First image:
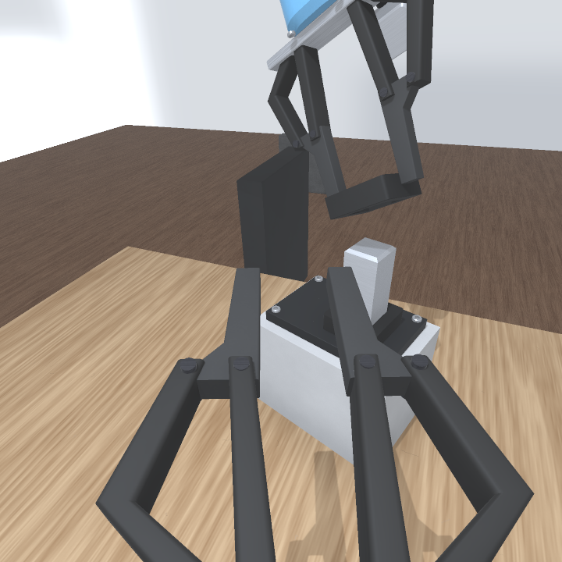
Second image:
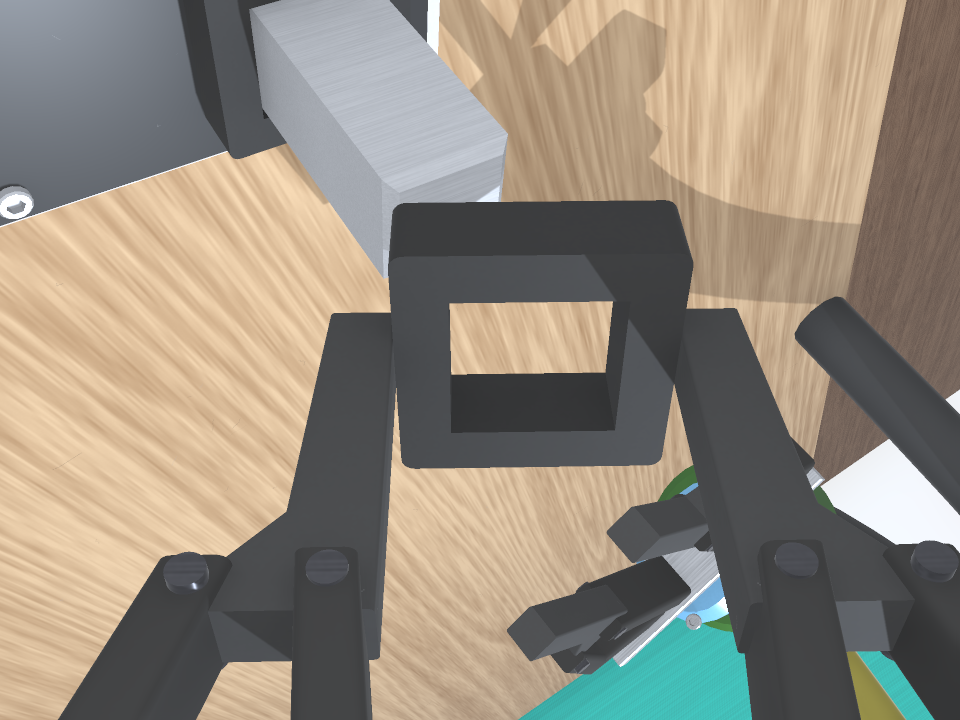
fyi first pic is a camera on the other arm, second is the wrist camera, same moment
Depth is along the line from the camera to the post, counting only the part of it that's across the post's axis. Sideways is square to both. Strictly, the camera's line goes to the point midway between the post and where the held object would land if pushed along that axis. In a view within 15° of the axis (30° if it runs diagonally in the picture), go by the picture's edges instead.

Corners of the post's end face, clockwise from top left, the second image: (399, 193), (503, 154), (494, 236), (399, 274)
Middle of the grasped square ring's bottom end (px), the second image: (530, 313)
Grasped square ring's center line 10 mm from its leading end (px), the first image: (371, 190)
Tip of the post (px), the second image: (449, 216)
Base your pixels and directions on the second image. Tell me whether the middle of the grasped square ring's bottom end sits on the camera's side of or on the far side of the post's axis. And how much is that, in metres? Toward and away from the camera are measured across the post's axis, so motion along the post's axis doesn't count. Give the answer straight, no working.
Camera's side, 0.0022 m
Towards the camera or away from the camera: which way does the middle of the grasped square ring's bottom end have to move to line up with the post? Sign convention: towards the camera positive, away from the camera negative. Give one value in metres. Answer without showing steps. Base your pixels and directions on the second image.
-0.0022
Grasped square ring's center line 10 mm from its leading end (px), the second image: (534, 356)
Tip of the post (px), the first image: (370, 247)
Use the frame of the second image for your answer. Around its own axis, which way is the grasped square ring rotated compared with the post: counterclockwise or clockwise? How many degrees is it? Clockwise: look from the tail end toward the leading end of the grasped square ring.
0°
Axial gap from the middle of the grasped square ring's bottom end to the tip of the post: 0.0253 m
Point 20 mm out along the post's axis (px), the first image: (374, 216)
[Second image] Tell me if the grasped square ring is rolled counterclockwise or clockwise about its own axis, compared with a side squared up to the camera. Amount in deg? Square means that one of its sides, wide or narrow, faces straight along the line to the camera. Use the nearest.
Clockwise, 6°
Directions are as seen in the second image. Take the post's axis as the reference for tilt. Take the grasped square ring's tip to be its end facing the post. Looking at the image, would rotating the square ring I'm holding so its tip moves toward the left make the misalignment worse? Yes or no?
No
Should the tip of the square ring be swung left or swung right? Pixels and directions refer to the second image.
It should be swung left.
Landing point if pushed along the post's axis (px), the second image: (447, 207)
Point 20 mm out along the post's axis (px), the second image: (514, 297)
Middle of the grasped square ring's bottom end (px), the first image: (375, 207)
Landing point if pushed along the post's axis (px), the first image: (371, 245)
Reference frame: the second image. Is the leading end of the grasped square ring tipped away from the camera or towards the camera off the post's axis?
Away
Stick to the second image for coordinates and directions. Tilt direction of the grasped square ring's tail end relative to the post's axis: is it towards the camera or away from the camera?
Towards
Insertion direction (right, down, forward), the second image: [-0.52, -0.70, 0.49]
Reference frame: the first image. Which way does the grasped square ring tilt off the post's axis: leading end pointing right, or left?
Right
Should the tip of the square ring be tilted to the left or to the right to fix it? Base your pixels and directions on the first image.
The tip should be tilted to the left.
